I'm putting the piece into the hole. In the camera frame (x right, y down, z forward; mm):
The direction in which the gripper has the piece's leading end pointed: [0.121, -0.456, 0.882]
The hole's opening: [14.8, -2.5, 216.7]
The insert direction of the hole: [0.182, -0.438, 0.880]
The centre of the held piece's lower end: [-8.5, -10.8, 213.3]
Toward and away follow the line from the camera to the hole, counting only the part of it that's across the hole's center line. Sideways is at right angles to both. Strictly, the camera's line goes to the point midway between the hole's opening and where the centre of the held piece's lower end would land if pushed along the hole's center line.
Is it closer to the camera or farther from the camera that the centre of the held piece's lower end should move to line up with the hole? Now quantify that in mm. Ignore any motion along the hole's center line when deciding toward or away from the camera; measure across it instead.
0.6 mm farther
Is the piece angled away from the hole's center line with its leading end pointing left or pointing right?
Left
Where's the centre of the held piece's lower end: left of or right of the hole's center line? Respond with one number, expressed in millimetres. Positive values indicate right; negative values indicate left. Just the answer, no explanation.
-24.7
